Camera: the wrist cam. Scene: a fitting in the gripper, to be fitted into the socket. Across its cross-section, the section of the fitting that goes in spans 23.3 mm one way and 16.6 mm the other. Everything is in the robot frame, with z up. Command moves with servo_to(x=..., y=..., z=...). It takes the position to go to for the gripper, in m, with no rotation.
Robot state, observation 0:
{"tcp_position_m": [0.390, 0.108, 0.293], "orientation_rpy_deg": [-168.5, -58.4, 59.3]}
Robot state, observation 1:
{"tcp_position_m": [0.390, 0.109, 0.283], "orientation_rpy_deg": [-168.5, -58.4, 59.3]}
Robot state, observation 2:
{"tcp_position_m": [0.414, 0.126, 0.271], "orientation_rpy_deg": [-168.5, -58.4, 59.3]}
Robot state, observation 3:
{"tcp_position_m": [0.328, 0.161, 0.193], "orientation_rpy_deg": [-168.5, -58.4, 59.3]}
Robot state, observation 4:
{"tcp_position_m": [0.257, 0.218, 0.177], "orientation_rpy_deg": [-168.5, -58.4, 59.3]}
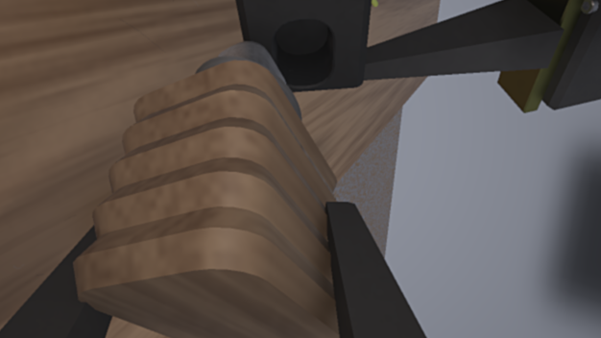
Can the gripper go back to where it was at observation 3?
servo_to(x=0.328, y=0.161, z=0.193)
